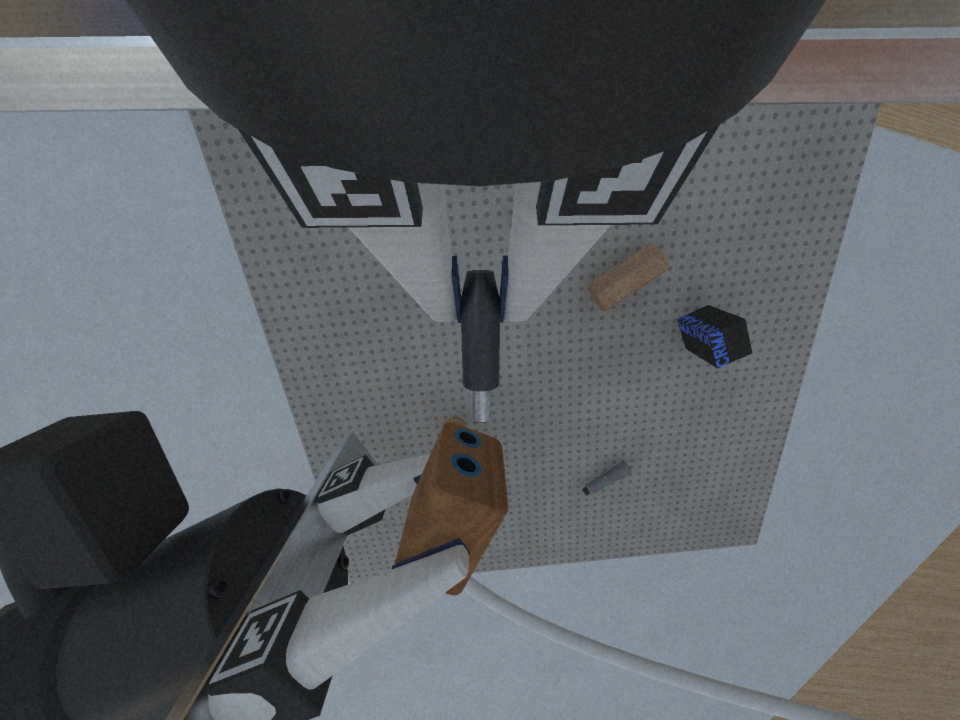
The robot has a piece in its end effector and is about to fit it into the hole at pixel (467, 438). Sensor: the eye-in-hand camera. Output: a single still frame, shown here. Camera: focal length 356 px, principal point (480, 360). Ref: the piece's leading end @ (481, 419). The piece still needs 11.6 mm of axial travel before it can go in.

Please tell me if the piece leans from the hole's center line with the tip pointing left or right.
Right

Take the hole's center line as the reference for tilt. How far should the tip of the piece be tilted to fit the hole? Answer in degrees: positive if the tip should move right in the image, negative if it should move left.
-22.7°
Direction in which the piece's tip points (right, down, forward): [0.01, 0.94, 0.35]
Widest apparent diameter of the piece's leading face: 14 px
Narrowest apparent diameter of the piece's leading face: 7 px
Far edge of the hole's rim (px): (469, 433)

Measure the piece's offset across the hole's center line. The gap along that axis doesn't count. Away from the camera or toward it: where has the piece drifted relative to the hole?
Toward it

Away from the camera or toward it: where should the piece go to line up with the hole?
Away from it
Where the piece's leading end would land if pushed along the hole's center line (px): (465, 452)
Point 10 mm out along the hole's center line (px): (480, 411)
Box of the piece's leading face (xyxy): [474, 416, 488, 423]
